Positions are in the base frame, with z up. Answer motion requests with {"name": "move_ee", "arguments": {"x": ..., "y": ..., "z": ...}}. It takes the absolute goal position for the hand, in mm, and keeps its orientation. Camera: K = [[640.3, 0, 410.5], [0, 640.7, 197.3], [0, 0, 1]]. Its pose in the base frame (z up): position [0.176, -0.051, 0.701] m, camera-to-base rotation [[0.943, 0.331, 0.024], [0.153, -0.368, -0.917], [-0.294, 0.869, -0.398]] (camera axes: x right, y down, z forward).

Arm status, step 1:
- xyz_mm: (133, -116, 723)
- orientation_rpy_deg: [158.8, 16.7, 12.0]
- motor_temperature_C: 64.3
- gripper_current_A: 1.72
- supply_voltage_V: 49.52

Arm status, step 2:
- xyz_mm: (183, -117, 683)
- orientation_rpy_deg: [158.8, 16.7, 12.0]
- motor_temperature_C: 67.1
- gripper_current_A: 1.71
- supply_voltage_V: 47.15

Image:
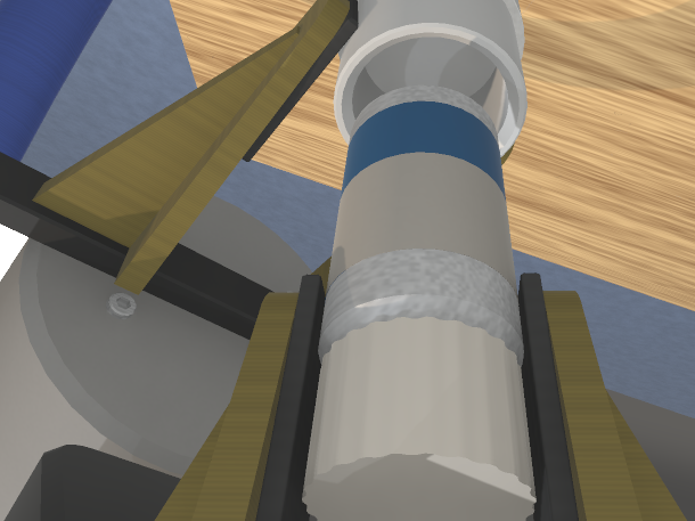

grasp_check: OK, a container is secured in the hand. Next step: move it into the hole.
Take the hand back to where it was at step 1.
{"name": "move_ee", "arguments": {"x": 133, "y": -116, "z": 723}}
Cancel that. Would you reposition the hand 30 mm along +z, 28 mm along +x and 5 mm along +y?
{"name": "move_ee", "arguments": {"x": 211, "y": -112, "z": 713}}
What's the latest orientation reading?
[158.8, 16.7, 12.0]
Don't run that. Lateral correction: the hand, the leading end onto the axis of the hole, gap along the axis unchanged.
{"name": "move_ee", "arguments": {"x": 184, "y": -118, "z": 683}}
